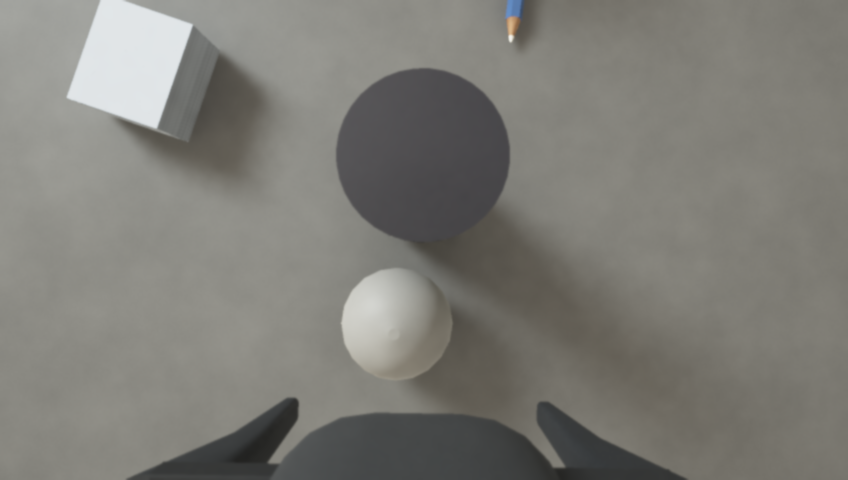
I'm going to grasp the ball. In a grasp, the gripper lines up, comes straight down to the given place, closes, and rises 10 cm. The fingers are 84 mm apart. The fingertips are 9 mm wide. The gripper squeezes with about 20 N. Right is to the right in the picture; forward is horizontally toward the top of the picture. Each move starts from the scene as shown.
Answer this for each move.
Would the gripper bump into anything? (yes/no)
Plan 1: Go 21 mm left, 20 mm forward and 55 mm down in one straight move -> no
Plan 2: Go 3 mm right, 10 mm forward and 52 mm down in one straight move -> no
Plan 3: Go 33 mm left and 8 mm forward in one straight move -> no
